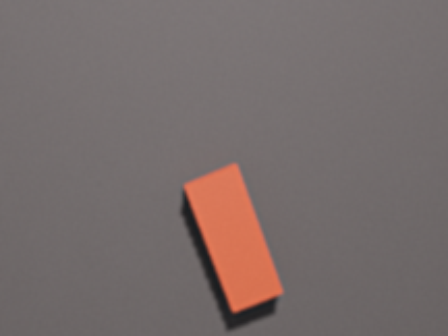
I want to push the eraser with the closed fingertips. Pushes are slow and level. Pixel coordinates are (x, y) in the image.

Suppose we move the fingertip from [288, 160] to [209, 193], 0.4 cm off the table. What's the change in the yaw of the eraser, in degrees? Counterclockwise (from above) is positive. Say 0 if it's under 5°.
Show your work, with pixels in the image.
In the image, it goes mostly left.
The center of mass is at [233, 238].
The push's line passes above the center of mass.
Pushing left, above the center of mass, turns it counterclockwise.
Answer: 43
